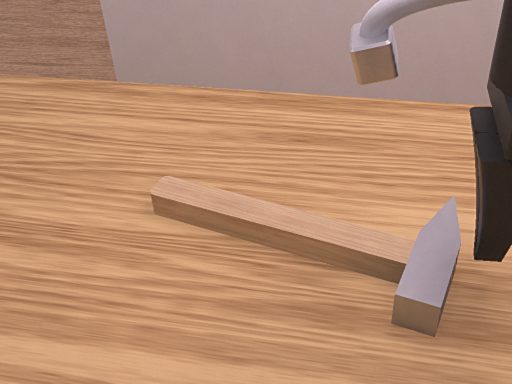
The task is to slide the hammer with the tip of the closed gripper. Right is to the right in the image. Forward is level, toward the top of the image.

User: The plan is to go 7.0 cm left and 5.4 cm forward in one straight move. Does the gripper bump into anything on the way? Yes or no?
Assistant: Yes
